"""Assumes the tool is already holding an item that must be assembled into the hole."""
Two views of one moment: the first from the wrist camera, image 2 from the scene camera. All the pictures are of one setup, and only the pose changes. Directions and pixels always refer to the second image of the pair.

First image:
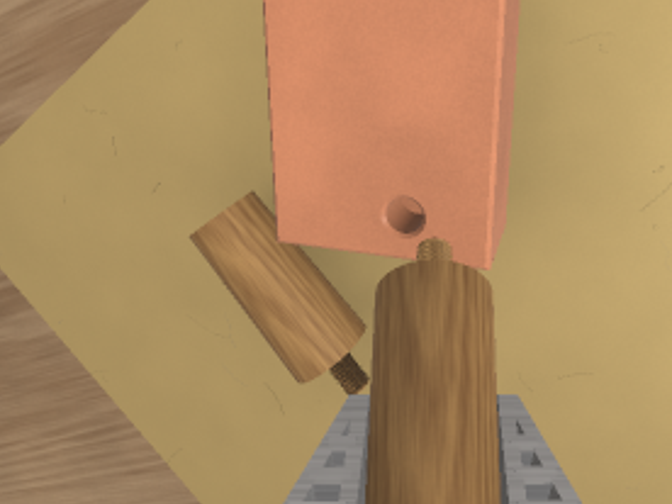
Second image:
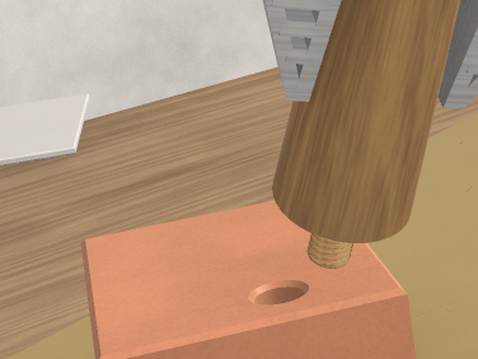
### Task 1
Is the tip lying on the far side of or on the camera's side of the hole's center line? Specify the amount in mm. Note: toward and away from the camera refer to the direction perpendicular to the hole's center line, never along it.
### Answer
2.5 mm to the camera's side
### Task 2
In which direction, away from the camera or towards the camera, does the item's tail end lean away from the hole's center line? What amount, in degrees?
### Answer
22° towards
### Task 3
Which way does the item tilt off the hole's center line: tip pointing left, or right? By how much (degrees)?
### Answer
16° left

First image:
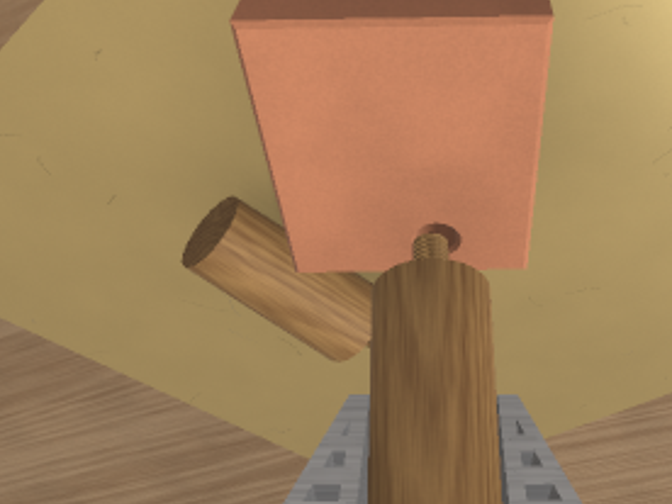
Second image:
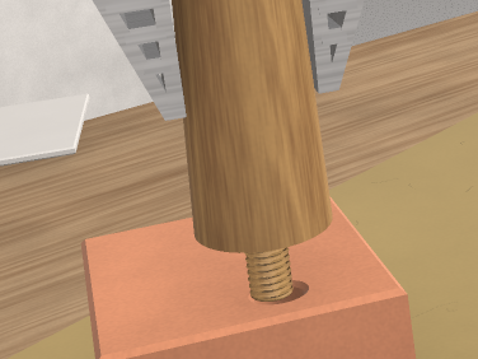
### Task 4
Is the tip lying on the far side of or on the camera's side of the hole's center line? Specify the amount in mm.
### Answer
0.7 mm to the camera's side
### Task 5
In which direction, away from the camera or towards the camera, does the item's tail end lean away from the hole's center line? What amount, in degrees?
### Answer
3° towards
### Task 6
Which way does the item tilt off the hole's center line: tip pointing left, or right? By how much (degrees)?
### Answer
2° left

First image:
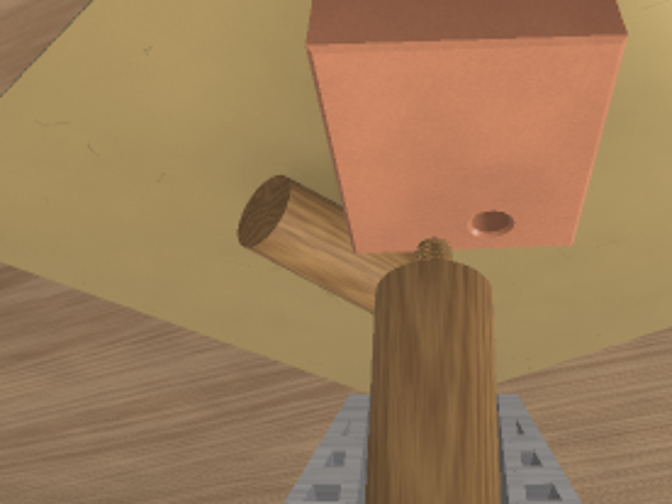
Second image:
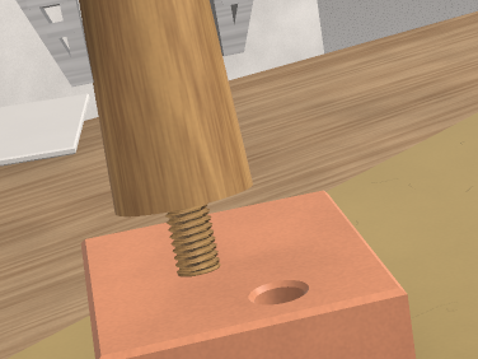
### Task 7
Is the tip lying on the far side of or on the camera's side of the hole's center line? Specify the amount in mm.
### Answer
0.0 mm
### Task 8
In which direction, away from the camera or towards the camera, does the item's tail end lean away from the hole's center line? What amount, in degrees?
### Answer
9° away
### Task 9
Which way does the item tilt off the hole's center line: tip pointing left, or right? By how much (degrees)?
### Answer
2° right
